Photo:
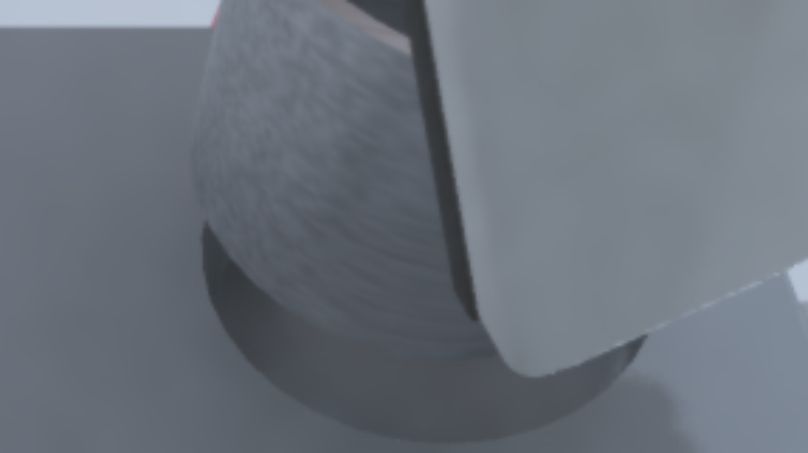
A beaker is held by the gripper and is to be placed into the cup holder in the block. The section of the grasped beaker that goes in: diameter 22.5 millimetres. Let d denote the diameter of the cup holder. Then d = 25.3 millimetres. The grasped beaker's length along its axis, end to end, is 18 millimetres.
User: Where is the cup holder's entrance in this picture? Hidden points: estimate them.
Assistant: x=429, y=235
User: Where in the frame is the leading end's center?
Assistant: x=392, y=178
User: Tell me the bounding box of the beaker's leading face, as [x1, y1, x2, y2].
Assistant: [189, 36, 591, 361]
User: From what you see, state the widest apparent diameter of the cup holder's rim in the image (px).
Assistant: 461
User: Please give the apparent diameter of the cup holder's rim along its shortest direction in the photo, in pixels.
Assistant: 359
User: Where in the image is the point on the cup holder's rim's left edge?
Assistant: x=204, y=220
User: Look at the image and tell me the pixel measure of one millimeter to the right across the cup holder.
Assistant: 18.1
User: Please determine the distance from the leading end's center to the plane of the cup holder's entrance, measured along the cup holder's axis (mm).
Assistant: 4
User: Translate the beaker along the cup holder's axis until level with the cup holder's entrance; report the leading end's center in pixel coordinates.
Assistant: x=390, y=237
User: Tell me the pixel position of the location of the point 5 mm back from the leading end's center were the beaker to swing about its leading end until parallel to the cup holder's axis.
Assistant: x=394, y=106
